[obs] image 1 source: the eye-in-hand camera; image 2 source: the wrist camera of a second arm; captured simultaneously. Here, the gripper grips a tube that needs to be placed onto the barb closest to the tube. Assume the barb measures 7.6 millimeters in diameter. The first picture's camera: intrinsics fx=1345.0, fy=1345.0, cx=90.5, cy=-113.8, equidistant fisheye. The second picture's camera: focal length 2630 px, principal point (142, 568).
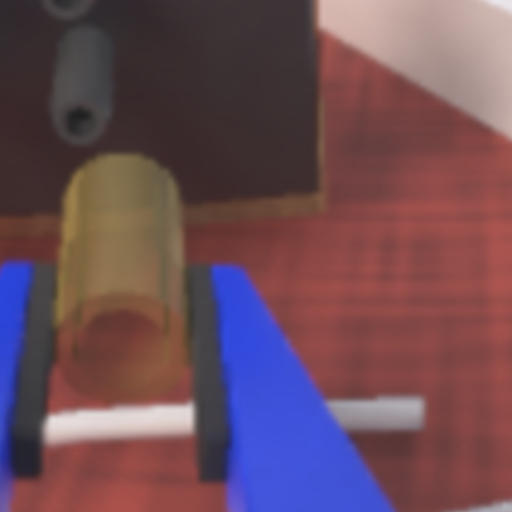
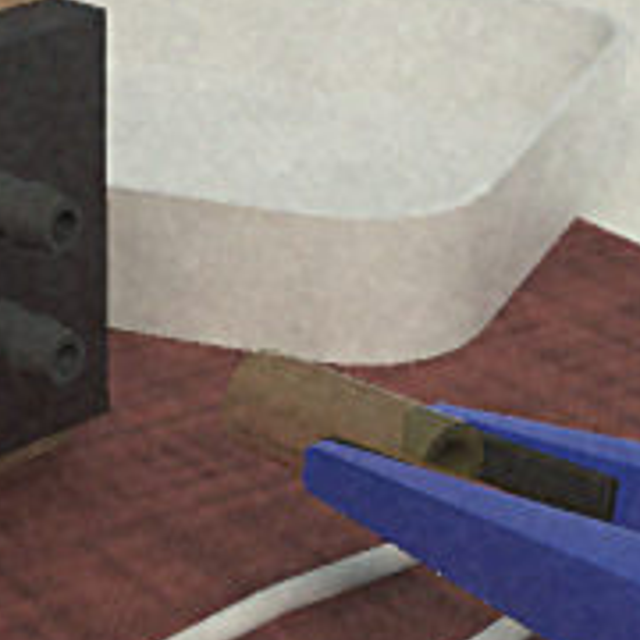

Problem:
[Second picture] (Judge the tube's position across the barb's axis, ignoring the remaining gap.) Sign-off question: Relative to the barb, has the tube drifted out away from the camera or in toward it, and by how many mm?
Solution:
Out away from the camera, 3.9 mm
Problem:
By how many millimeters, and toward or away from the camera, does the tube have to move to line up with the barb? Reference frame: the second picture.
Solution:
3.9 mm toward the camera.
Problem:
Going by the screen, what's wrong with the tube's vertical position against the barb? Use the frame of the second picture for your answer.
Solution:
It's high
